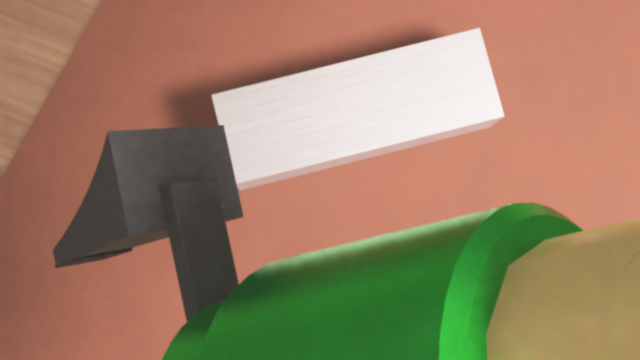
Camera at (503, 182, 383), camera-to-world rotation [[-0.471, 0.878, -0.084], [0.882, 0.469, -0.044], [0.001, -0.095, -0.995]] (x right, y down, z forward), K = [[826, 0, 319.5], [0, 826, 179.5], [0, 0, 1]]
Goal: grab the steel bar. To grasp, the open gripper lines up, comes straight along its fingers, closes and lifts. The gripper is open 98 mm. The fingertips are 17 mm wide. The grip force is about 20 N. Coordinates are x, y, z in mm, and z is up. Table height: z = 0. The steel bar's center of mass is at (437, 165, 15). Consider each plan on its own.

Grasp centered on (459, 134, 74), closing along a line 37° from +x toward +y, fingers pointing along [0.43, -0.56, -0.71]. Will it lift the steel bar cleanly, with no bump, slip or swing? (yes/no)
no

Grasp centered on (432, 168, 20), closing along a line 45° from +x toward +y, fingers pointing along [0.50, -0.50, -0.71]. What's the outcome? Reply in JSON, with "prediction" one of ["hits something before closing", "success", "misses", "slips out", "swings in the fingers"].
{"prediction": "success"}

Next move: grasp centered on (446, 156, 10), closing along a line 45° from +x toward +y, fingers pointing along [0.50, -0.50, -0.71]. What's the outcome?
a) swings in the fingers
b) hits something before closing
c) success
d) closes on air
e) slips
c

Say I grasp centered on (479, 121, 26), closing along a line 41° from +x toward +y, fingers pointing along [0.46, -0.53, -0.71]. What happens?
It swings in the fingers, since they grip too far from its center of mass.

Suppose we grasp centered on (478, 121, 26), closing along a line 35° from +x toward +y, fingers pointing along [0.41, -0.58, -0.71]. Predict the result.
It swings in the fingers, since they grip too far from its center of mass.

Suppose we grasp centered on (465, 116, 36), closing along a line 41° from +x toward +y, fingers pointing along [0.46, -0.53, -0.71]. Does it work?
No

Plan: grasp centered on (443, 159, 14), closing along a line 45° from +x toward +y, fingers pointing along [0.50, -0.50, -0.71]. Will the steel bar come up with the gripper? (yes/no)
yes

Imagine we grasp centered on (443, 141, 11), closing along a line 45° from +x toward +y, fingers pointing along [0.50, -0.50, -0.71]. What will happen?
It's held firmly, and lifts cleanly.
